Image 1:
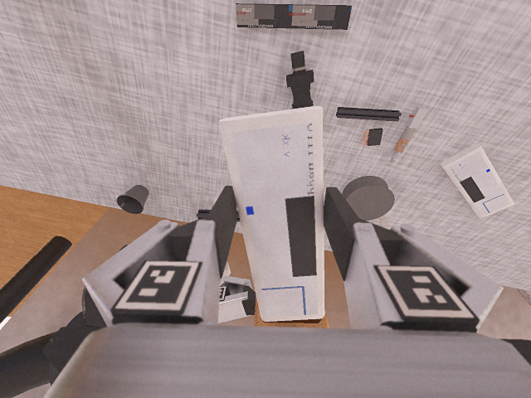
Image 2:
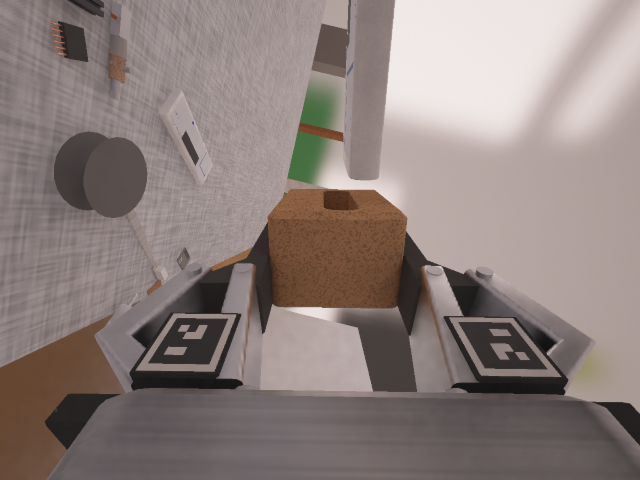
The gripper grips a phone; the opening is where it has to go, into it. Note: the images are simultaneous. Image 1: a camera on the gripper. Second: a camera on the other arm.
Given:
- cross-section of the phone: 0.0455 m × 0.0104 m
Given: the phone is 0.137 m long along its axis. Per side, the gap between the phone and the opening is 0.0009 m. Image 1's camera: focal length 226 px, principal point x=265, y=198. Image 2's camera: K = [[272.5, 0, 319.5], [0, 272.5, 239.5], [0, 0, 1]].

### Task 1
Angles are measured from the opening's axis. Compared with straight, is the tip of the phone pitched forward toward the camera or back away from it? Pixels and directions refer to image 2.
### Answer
The tip is pitched back away from the camera.
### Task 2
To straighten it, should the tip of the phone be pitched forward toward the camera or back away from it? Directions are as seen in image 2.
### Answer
The tip should be pitched forward toward the camera.
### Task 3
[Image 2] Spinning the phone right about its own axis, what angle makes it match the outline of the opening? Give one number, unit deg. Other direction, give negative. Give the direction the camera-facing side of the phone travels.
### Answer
1
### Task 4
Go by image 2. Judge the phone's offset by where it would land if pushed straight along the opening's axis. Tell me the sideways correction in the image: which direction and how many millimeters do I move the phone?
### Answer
Left, 8 mm
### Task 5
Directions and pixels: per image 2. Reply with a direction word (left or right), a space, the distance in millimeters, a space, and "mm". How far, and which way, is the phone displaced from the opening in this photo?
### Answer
right 8 mm
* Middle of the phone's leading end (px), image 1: x=292, y=313
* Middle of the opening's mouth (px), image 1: x=290, y=315
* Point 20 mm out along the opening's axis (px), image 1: x=292, y=297
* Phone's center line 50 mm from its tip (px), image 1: x=286, y=261
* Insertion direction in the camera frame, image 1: [0.00, 0.88, 0.47]
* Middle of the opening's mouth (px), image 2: x=338, y=198
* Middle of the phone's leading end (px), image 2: x=358, y=167
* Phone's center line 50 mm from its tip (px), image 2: x=367, y=10
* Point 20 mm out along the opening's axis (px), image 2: x=340, y=147
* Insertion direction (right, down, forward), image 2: [-0.01, 0.95, 0.32]
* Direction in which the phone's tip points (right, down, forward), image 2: [0.00, 0.90, 0.44]
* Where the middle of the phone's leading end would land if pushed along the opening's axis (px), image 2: x=356, y=198
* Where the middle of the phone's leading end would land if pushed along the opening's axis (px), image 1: x=291, y=324
